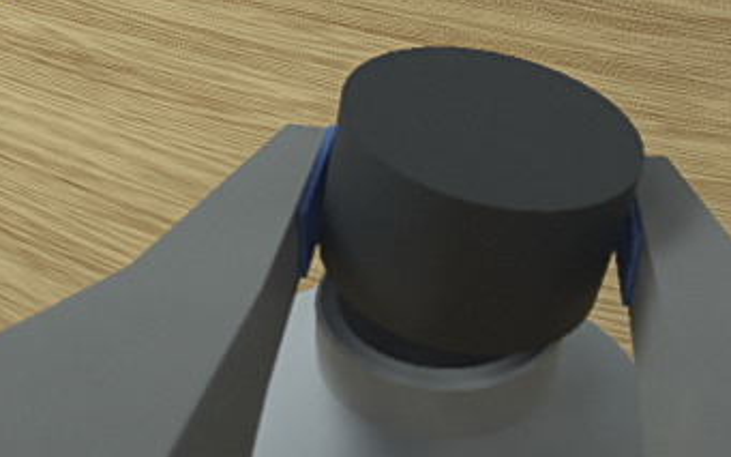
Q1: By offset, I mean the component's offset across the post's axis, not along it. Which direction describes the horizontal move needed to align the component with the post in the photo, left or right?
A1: Left
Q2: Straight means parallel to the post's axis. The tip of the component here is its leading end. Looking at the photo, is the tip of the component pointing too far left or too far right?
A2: It's pointing too far left.
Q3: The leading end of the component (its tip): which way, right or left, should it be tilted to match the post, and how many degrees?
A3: Right, 7°
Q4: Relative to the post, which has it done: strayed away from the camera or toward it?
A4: away
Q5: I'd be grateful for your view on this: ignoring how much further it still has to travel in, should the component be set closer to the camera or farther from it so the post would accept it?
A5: closer
